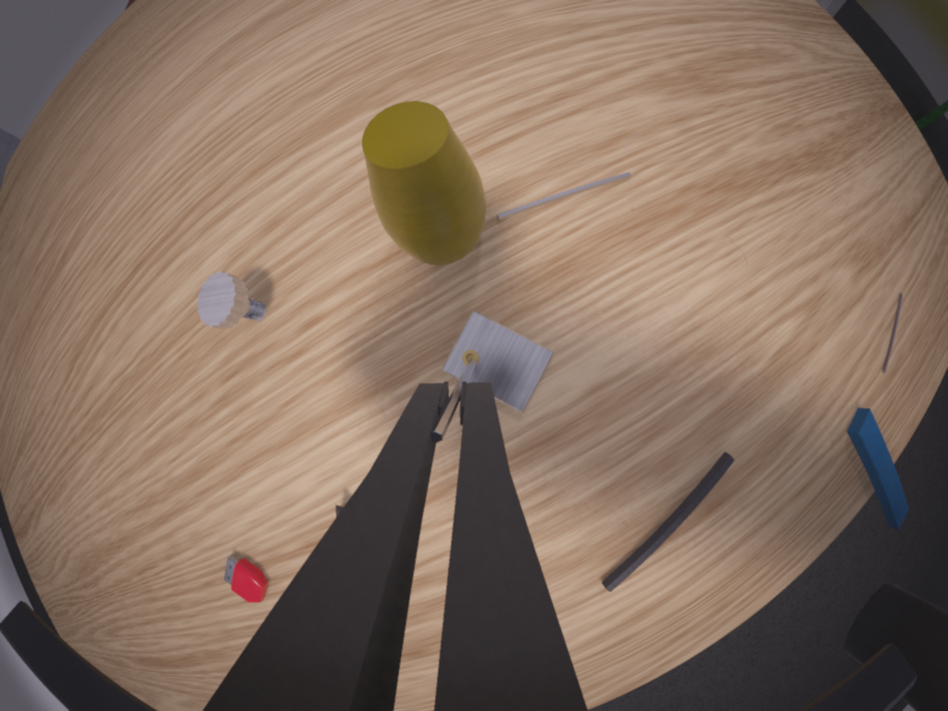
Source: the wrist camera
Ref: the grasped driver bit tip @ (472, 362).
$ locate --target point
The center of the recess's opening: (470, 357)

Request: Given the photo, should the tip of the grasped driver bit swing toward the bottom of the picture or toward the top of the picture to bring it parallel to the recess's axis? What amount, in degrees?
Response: Down, 16°
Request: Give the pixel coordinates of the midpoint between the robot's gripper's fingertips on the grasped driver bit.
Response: (455, 389)
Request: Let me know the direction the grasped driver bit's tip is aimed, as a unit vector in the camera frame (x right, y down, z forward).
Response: [0.11, -0.21, 0.97]
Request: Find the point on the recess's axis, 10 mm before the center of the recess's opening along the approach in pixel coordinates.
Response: (468, 356)
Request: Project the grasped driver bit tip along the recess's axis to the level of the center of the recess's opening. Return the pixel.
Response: (472, 362)
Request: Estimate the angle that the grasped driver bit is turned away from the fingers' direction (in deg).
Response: 7°
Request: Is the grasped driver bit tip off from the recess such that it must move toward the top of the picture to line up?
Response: Yes
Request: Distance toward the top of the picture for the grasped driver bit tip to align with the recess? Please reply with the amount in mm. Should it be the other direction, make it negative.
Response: 1.8
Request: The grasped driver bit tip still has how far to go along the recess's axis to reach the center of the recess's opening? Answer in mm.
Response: Unclear from nearly end-on: about 0 to 13 mm. A side view would help.
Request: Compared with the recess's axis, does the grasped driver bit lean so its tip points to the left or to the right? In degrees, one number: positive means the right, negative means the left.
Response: 3
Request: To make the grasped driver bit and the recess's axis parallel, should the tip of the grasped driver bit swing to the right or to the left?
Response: Left
